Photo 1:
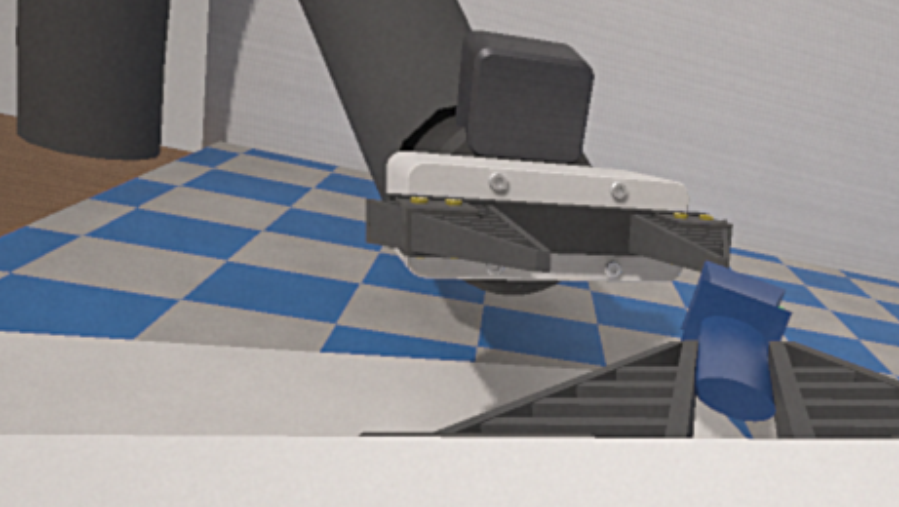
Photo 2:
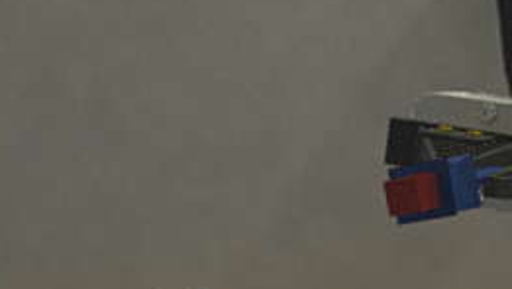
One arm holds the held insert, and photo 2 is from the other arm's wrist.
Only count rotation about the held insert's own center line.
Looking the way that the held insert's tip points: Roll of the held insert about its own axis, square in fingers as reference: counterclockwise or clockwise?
clockwise
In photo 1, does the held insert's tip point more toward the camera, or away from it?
away
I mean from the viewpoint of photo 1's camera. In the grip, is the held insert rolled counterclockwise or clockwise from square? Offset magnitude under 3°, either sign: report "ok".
clockwise
